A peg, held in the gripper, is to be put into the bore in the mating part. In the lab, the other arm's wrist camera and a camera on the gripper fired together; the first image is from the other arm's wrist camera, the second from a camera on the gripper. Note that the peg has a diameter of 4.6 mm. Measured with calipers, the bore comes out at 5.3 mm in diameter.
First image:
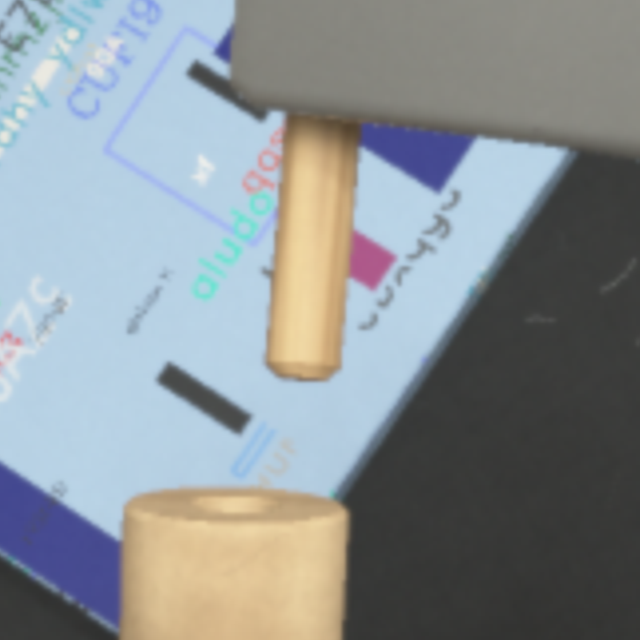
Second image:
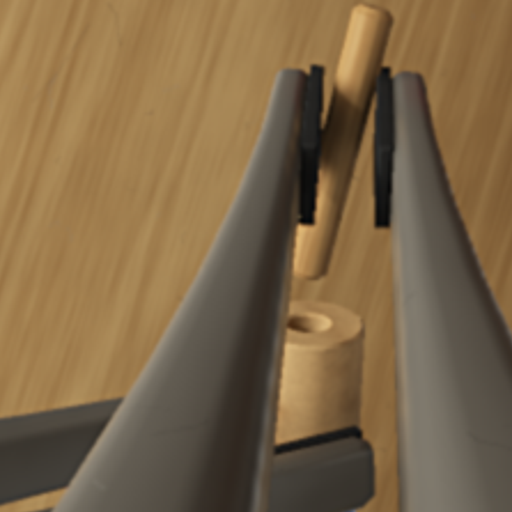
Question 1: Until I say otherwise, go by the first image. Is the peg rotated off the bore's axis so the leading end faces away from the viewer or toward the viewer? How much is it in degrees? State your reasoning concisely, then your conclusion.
If it were straight, the peg would be seen about 83° from end-on
It's seen about 95° from end-on
Its back end leans 95 - 83 = 12° away from the viewer, so its leading end points toward the viewer
So: 12 degrees toward

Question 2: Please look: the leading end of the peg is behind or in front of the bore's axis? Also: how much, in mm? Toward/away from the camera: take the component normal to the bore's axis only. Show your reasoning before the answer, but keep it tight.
The first image: leading end at x=301, y=378, bore at x=235, y=504
The second image: leading end at x=306, y=275, bore at x=307, y=322
Let g be the gap along the axis, d the offset away from the first image's camera, and s the offset to the right in the first image
s ≈ 3.7 mm
In the first image it looks 7.5 mm out along the axis: 0.99 g + 0.17 d = 7.5
In the second image it looks -0.3 mm across the axis (right is positive): 0.92 d + 0.38 s = -0.3
Solving: g = 7.9 mm, d = -1.9 mm
So: 1.9 mm in front

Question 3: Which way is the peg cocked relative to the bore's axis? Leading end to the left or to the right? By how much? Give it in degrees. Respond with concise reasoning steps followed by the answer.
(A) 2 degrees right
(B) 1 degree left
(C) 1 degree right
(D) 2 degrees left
Leading end at x=301, y=378
10 mm back along its center line: x=315, y=208
If it were straight, that would be at x=309, y=206
The difference has a component of 7.2 px to the right
At about 16.85 px/mm, that's 7.2 / 16.85 = 0.4 mm
Its back end leans asin(0.4 / 10) = 2° that way, so its leading end points to the left
So: D
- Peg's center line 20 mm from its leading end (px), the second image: x=348, y=113
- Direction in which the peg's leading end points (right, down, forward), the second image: [-0.22, 0.91, 0.35]
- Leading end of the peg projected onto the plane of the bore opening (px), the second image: x=304, y=336
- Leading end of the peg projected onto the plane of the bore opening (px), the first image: x=295, y=511
